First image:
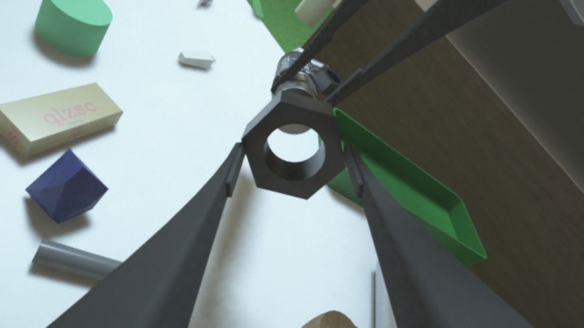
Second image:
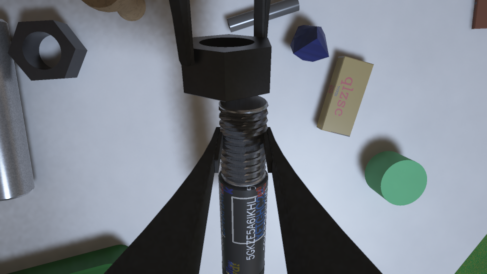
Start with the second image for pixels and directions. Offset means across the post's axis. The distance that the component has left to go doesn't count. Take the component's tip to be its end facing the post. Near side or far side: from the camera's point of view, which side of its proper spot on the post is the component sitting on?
Far side

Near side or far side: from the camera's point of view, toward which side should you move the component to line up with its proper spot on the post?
Near side

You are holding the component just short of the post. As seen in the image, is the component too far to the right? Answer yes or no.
No

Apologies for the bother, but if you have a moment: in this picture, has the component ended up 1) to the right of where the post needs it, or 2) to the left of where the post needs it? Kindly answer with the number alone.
2

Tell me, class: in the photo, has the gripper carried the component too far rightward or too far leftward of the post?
It has carried it too far leftward.
